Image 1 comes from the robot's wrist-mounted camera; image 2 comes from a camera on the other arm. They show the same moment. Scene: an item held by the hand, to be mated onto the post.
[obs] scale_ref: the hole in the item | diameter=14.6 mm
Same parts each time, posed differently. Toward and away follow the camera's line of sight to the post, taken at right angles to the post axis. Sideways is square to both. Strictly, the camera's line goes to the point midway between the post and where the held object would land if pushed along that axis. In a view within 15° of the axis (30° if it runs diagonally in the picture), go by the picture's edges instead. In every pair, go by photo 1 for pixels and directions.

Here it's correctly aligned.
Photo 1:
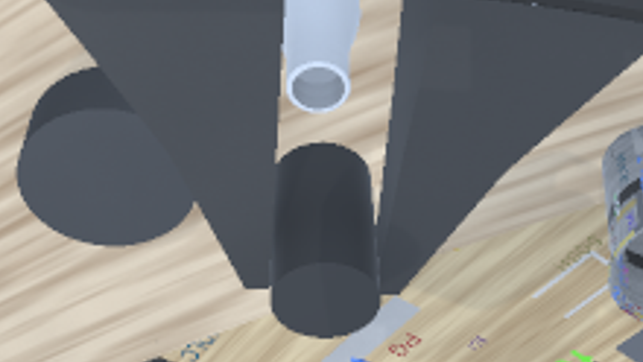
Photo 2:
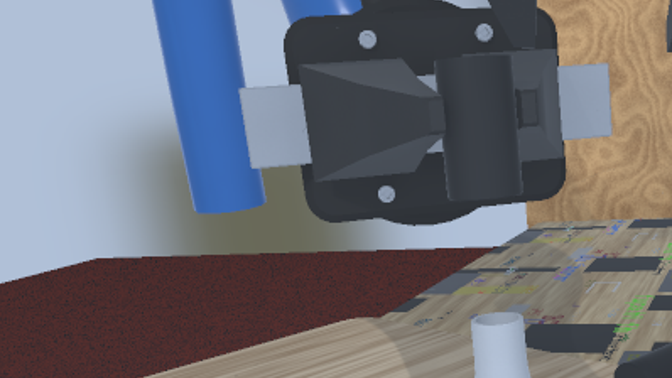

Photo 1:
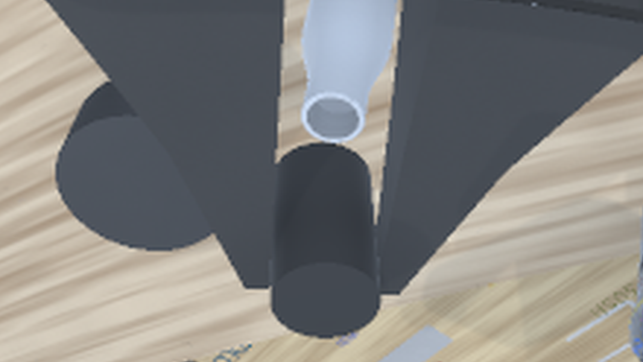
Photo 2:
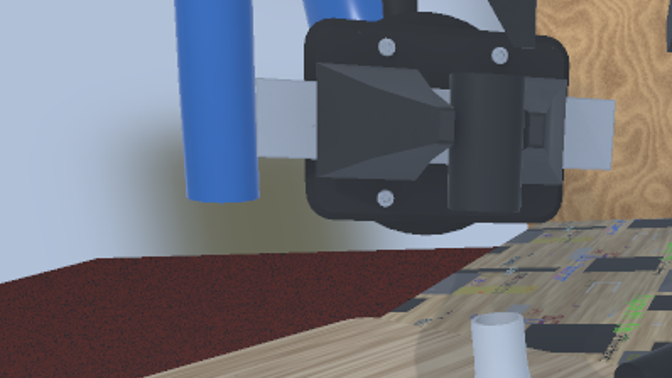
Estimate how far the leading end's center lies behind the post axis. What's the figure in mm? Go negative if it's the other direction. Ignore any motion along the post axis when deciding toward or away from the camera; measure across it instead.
-4.9
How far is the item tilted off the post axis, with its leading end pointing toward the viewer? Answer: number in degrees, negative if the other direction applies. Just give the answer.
-1
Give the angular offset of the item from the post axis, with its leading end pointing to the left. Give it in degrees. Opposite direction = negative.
+7
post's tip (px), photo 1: x=332, y=118

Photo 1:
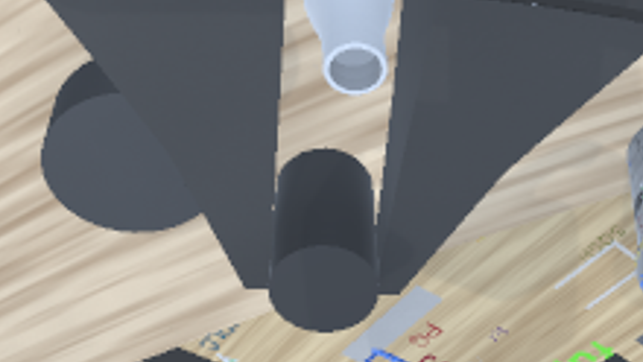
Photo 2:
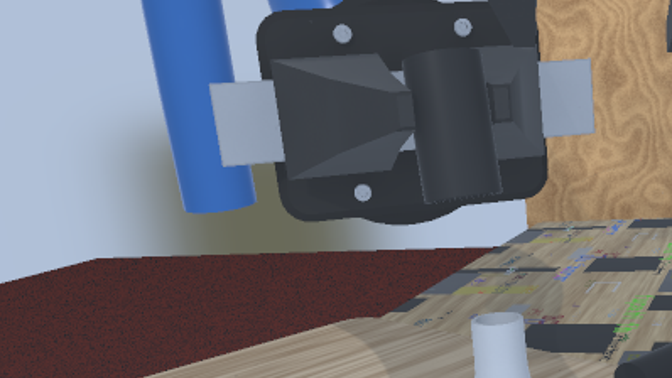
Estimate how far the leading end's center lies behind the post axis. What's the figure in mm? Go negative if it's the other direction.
+5.9
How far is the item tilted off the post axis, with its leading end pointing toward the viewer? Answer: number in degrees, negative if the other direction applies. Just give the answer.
-8
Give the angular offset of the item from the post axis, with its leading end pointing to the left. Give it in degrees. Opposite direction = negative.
-1
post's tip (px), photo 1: x=355, y=69

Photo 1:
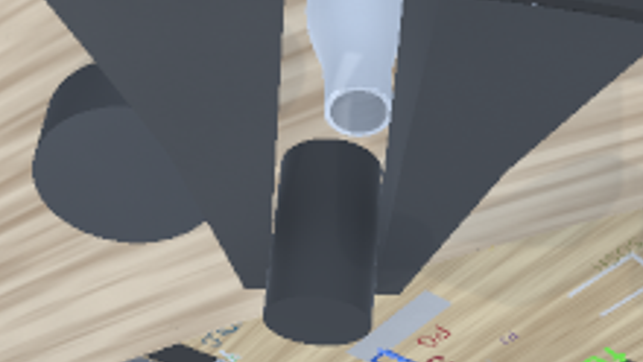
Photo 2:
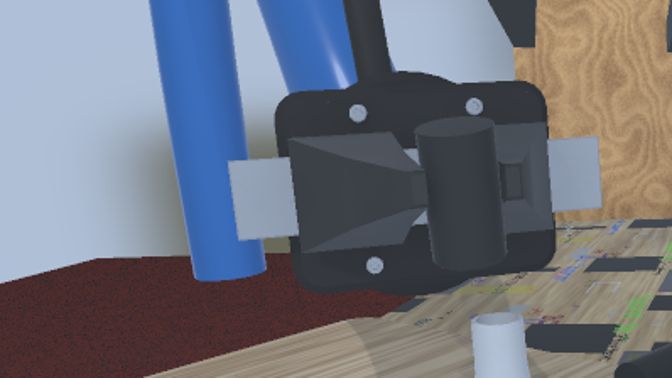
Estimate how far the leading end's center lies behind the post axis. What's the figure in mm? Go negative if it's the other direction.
-0.6
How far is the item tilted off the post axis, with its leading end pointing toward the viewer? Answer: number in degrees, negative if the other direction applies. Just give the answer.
+11
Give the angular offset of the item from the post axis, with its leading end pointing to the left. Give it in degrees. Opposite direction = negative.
-4
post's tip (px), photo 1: x=358, y=112

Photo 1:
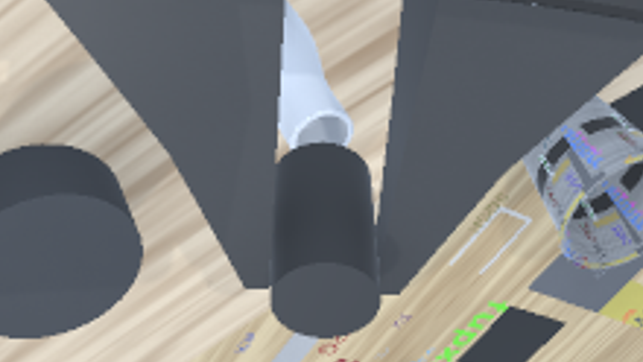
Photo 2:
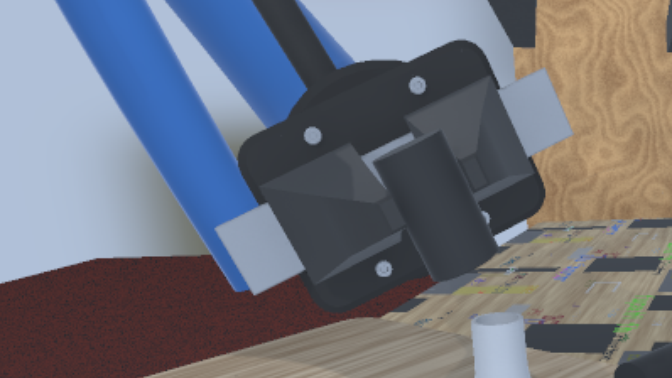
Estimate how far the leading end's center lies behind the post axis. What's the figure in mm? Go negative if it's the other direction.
-4.3
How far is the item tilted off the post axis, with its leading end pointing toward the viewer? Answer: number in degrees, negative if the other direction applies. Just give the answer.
-11
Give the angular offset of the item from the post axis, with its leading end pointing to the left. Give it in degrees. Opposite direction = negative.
-17
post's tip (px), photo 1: x=322, y=137

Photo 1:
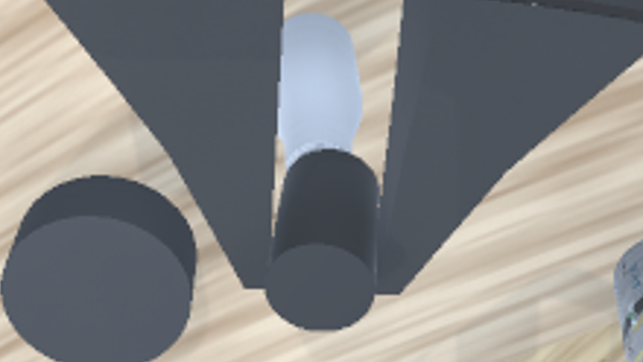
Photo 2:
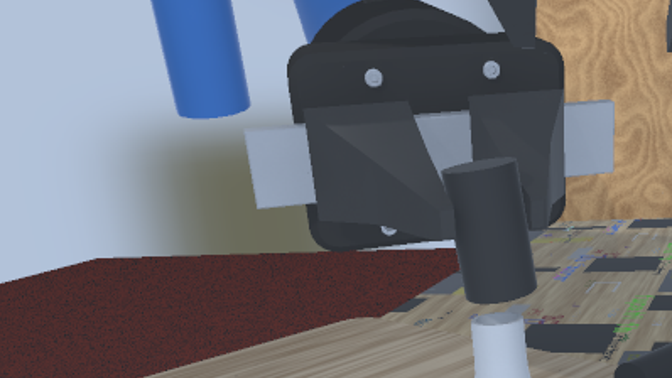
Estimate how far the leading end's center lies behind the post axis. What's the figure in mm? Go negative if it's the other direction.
+0.4
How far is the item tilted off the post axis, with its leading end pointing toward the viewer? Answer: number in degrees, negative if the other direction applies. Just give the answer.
+1
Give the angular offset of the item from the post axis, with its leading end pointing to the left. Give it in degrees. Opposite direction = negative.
-6
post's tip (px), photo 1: x=320, y=172
